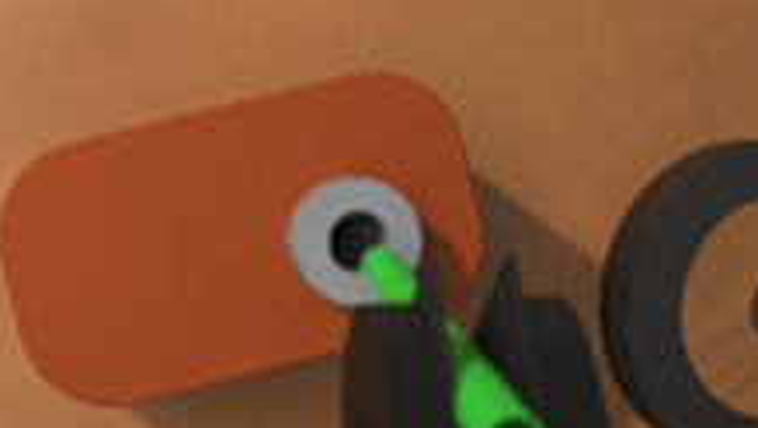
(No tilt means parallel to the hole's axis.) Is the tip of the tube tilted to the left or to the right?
The tip is tilted to the right.

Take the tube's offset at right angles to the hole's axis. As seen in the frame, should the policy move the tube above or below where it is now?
Above

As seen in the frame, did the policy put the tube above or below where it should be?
Below

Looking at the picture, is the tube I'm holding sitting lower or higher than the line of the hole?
lower

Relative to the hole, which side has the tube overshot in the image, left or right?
Right

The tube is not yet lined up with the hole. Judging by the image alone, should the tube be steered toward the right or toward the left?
Toward the left

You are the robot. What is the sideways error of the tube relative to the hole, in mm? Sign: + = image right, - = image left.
+2.4 mm

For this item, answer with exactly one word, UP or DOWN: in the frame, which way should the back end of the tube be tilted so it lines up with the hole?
UP
